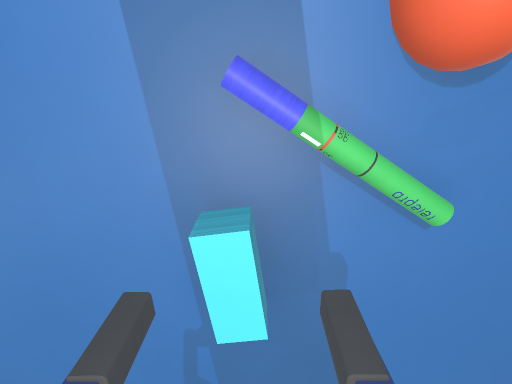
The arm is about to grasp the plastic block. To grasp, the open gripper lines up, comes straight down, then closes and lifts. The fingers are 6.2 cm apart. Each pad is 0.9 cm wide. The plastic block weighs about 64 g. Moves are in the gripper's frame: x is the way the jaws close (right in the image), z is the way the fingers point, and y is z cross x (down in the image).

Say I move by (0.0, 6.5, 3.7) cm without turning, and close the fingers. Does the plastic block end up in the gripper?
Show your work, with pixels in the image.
Open fingertips: (195, 341) and (300, 340)
Their height above the table: 3.3 cm
Way in: clear.
Between the pads: nothing. They close 0.3 cm short of it.
Answer: No.
